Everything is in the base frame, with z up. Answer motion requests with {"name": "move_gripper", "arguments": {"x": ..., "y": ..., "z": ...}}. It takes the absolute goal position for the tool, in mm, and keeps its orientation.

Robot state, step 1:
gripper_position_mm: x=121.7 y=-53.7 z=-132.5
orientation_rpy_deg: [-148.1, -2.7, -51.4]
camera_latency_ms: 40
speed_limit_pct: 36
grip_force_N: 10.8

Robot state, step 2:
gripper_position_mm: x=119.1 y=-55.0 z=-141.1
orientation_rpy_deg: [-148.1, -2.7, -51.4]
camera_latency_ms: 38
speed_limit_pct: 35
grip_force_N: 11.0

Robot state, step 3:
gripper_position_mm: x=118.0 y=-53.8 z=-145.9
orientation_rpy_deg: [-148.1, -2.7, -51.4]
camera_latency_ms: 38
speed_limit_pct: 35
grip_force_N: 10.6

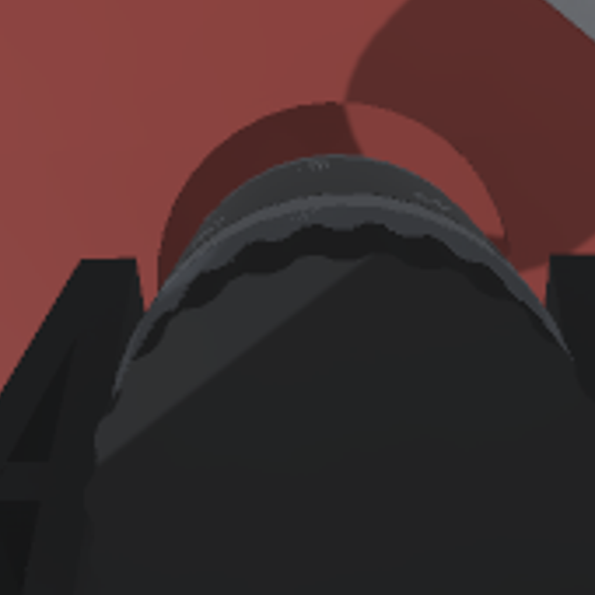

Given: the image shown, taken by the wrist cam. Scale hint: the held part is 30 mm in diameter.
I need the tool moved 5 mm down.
{"name": "move_gripper", "arguments": {"x": 118.0, "y": -53.8, "z": -150.9}}
